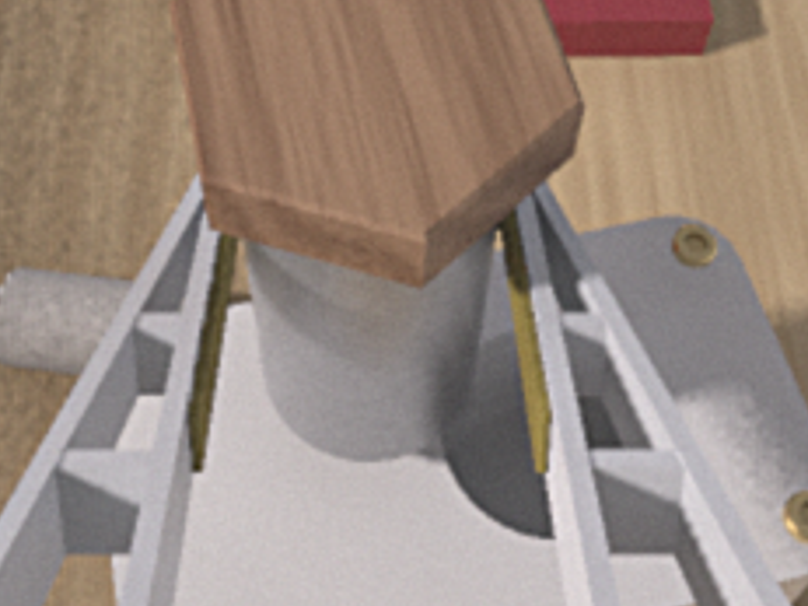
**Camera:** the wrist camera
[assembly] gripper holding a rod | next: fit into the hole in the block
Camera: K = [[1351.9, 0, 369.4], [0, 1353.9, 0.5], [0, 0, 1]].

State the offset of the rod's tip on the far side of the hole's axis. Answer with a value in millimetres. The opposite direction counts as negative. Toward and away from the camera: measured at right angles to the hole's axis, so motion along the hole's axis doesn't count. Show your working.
Lower end at (368, 362), hole at (547, 428)
Gap along the axis ≈ 6.4 mm
Pushed straight in, it lands at (368, 384)
Its miss has a component of 14.6 px further from the camera
Scale that way ≈ 8.06 px/mm
Offset = 14.6 / 8.06 = 1.8 mm
Answer: +1.8
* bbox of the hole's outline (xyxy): [440, 327, 656, 539]
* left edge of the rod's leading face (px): (282, 348)
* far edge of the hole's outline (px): (556, 328)
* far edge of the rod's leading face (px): (382, 282)
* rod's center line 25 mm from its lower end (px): (369, 264)
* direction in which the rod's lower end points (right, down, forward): [0.00, 0.62, 0.79]
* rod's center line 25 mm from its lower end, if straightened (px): (368, 263)
